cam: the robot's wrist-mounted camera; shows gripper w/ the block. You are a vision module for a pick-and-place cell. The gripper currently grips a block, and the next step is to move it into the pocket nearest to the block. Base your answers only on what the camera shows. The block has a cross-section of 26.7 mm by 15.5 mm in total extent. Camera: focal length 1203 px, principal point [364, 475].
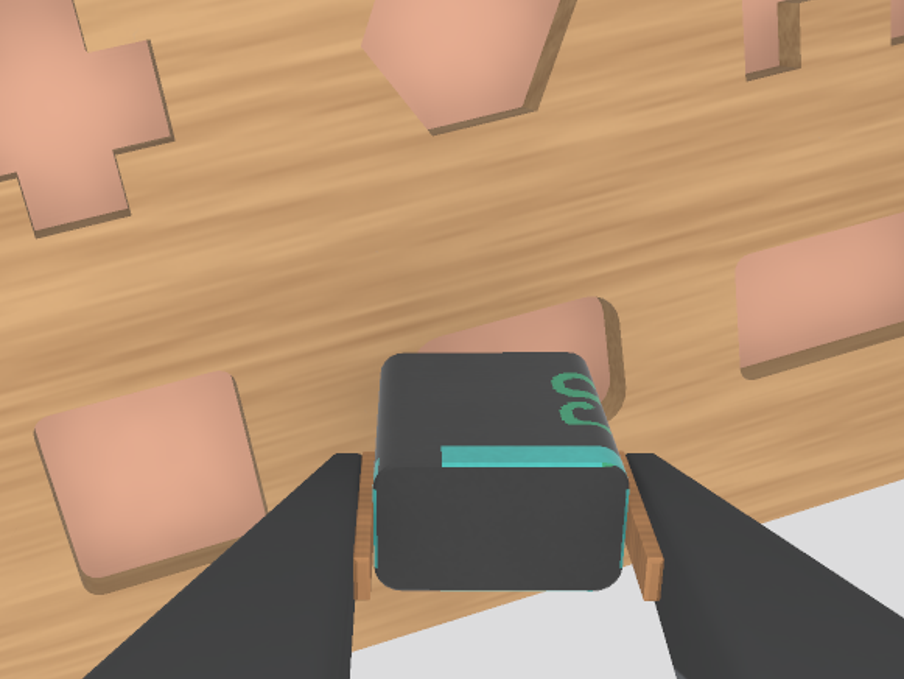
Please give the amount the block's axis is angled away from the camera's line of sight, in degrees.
23°
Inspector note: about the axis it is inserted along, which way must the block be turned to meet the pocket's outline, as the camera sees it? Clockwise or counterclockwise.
counterclockwise
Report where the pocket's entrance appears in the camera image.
[521, 383]
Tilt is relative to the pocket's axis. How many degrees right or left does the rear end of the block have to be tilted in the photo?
17° right.
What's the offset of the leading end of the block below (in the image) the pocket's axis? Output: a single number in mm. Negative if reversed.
0.7
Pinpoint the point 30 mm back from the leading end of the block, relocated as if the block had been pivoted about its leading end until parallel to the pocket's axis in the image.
[580, 496]
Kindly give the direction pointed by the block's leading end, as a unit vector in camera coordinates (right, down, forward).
[0.04, -0.44, 0.90]
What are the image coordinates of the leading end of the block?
[483, 407]
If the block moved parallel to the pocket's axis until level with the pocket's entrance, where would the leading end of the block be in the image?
[467, 393]
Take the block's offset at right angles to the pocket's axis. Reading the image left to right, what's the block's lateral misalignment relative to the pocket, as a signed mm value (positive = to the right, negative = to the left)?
-7.7 mm
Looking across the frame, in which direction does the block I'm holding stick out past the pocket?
To the left.
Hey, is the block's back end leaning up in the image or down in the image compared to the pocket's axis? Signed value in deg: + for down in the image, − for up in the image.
4
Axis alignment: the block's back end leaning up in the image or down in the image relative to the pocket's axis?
Down
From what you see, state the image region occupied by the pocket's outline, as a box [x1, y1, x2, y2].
[411, 296, 625, 467]
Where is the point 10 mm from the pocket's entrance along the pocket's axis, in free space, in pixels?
[550, 406]
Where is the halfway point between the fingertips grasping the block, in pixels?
[492, 469]
